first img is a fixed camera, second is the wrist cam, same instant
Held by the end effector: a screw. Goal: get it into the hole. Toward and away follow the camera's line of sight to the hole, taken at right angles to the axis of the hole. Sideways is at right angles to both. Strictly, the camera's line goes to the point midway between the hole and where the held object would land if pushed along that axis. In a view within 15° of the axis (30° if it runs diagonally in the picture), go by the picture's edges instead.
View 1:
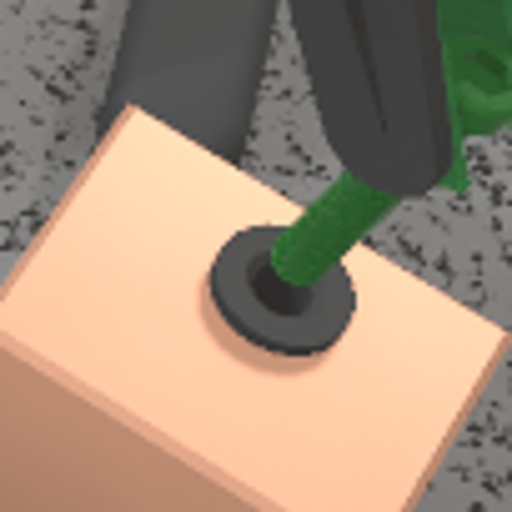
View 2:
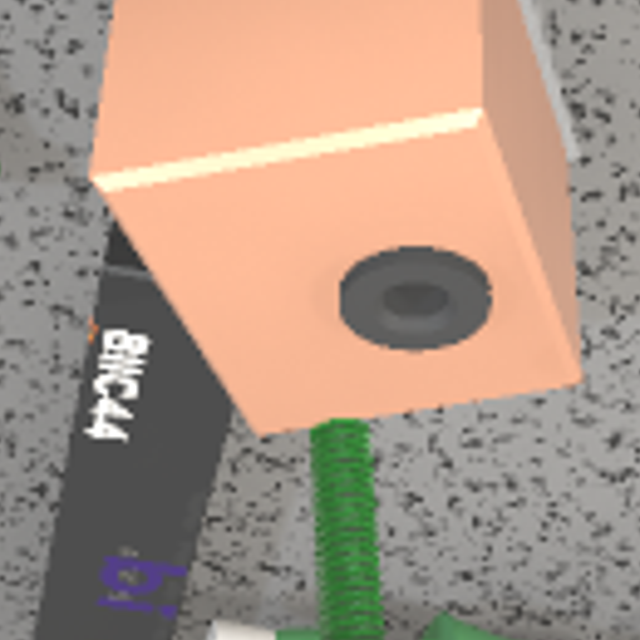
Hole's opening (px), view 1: x=285, y=284
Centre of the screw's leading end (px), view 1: x=295, y=263
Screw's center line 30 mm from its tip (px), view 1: x=445, y=114
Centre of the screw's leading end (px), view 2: x=339, y=430
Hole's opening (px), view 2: x=415, y=308
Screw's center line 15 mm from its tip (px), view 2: x=348, y=582
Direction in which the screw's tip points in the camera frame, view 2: [-0.13, -0.83, 0.54]
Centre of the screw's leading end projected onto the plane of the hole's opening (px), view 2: x=342, y=317
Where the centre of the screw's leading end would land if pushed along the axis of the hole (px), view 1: x=252, y=328
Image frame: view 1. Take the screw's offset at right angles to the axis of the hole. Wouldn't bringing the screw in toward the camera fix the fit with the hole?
No
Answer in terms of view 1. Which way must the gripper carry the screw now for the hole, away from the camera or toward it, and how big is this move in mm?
Away from the camera, 7.3 mm.
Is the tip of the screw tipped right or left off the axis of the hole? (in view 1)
Left
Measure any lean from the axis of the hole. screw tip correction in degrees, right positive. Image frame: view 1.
8
